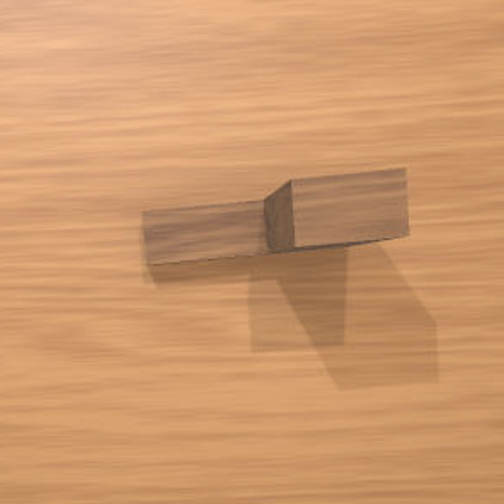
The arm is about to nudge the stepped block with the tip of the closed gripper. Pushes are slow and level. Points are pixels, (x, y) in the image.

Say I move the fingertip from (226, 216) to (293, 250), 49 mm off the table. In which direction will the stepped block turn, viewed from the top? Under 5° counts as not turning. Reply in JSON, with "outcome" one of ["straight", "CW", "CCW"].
{"outcome": "CCW"}
